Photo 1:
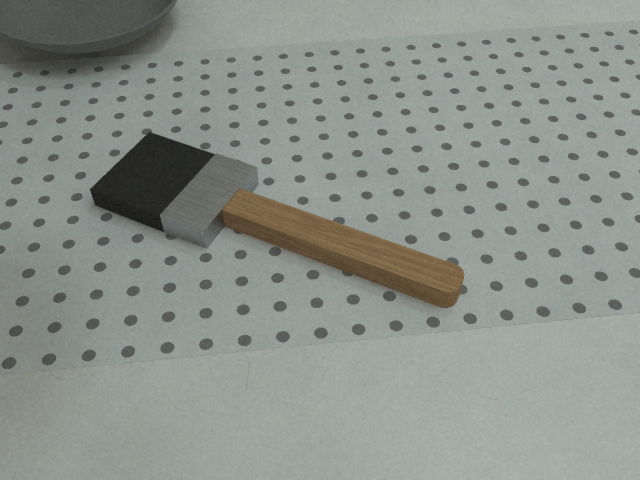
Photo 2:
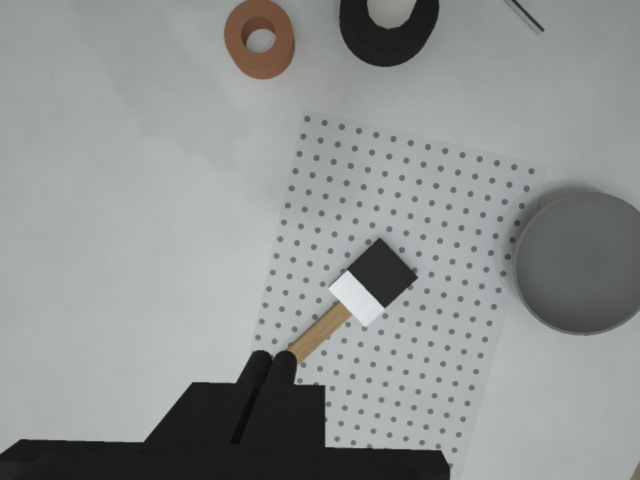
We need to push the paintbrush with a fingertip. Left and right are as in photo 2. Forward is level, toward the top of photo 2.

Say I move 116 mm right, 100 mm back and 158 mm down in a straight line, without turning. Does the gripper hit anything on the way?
No.
